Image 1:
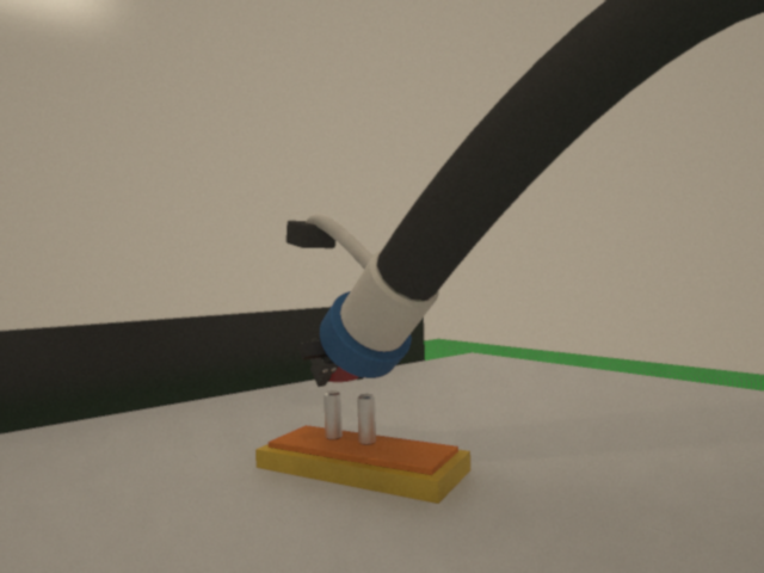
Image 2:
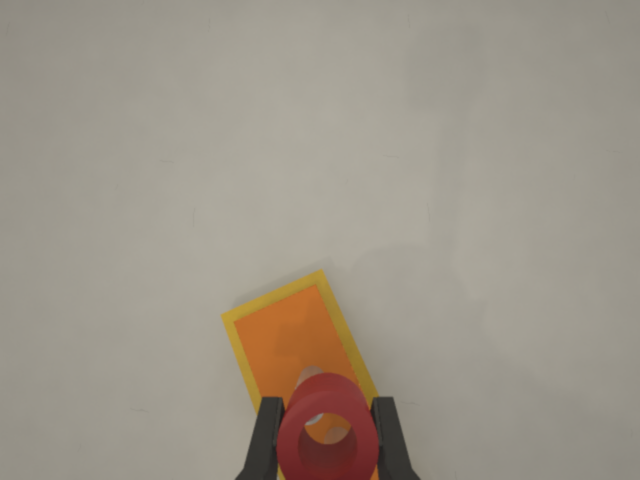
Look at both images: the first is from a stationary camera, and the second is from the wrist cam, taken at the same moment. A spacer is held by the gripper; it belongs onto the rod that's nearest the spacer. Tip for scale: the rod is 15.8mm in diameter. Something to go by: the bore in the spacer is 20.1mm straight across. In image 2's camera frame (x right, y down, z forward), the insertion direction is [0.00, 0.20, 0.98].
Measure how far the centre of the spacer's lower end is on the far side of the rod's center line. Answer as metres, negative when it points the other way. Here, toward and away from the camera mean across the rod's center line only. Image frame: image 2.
-0.0013
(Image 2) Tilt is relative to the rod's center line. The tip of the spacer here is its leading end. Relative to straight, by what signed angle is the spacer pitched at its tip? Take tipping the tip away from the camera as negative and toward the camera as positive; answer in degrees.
+2°
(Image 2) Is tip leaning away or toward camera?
toward
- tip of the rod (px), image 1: [332, 391]
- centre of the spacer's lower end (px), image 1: [340, 378]
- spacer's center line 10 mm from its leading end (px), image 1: [339, 367]
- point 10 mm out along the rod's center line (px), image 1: [331, 381]
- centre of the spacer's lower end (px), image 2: [327, 416]
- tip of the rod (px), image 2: [307, 407]
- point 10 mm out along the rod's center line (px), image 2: [305, 416]
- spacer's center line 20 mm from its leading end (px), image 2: [327, 444]
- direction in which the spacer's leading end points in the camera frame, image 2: [0.00, 0.17, 0.99]
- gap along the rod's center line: 0.0112 m
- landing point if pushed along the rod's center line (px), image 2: [327, 406]
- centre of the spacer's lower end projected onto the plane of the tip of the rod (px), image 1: [340, 390]
